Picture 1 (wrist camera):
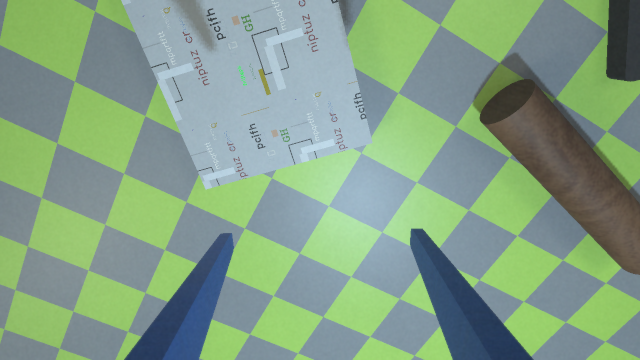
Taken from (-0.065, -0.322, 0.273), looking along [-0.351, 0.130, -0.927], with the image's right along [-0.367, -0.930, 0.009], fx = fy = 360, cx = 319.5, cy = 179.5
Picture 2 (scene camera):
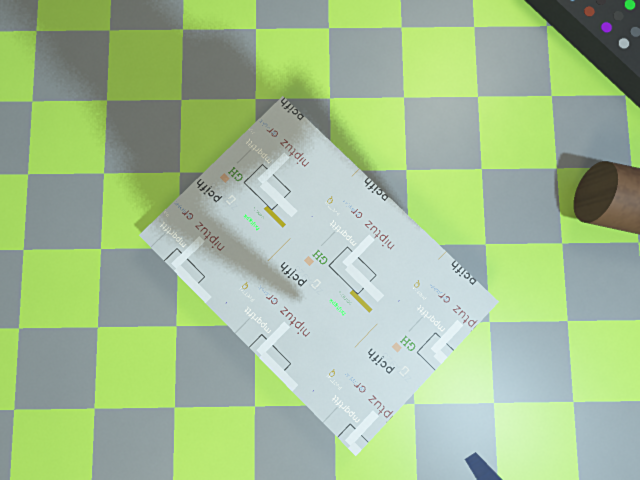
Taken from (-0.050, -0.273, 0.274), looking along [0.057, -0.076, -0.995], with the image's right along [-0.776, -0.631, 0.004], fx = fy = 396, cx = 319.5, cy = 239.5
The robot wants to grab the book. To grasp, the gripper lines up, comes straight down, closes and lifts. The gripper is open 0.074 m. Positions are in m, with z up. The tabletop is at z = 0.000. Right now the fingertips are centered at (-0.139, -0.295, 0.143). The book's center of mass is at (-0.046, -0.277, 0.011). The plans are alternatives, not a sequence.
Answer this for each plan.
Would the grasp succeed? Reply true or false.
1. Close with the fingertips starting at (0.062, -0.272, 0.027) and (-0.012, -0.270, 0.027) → false
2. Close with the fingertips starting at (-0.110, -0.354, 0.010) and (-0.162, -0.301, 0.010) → false
